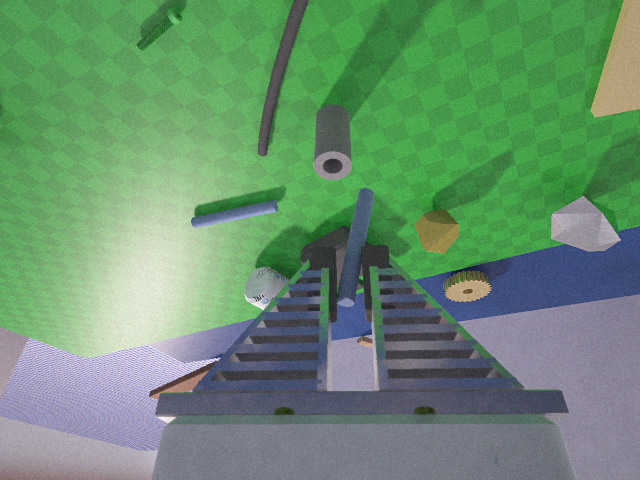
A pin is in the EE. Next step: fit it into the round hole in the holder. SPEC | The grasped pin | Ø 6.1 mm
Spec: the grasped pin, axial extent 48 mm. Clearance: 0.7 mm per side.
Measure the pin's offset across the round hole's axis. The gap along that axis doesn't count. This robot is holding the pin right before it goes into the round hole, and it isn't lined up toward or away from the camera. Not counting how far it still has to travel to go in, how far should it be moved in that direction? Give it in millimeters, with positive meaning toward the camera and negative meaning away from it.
+12.2 mm
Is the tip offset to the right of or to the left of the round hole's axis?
right
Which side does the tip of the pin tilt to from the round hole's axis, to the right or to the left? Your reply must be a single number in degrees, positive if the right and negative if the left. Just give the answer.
11.2
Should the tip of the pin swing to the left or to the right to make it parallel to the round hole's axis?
left
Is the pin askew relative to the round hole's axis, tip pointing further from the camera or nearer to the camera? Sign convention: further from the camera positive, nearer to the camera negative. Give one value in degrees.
-0.1
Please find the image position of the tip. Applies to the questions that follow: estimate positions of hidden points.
(366, 193)
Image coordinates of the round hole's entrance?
(332, 166)
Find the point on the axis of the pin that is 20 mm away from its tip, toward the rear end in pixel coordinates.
(358, 233)
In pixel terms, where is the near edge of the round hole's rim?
(332, 158)
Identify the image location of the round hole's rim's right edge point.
(342, 165)
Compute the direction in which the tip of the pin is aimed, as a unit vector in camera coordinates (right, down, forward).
[0.21, -0.79, 0.57]
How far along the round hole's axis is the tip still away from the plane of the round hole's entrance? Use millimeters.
3.2 mm
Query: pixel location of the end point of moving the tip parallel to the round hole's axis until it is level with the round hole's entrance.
(365, 187)
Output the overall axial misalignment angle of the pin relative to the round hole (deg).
11.2°
